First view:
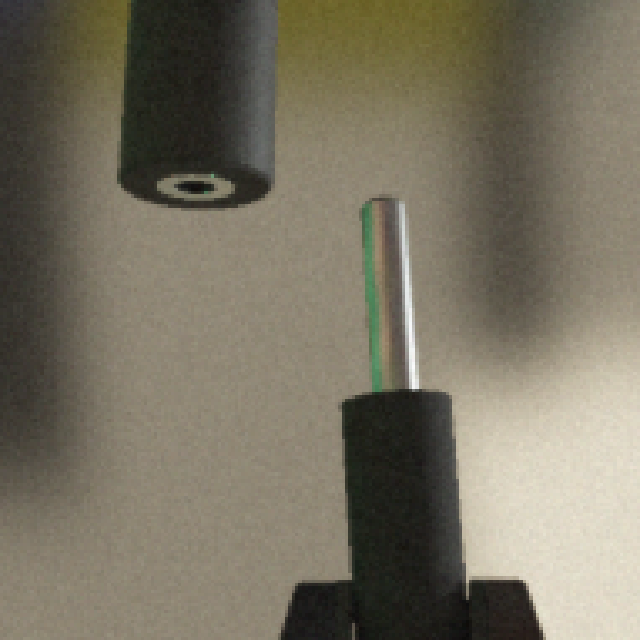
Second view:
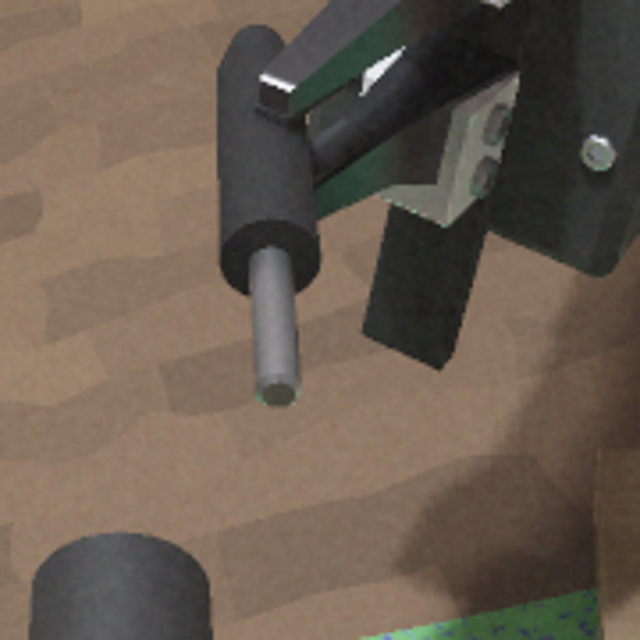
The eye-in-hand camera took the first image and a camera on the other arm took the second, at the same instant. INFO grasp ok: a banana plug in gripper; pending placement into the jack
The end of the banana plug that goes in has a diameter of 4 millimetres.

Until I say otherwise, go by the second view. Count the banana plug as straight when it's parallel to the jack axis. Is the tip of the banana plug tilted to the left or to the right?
The tip is tilted to the left.

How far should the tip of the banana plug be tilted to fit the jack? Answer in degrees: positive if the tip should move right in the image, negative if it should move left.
+2°

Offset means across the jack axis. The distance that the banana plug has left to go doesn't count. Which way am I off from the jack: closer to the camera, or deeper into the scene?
Closer to the camera.

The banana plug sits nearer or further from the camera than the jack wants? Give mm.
Nearer, 16.8 mm.

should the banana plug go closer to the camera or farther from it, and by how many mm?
farther from the camera, 16.8 mm

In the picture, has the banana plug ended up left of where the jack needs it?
No

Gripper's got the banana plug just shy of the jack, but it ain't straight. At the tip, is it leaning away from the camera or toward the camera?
Away

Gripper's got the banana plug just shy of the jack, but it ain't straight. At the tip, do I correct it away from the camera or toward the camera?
Toward
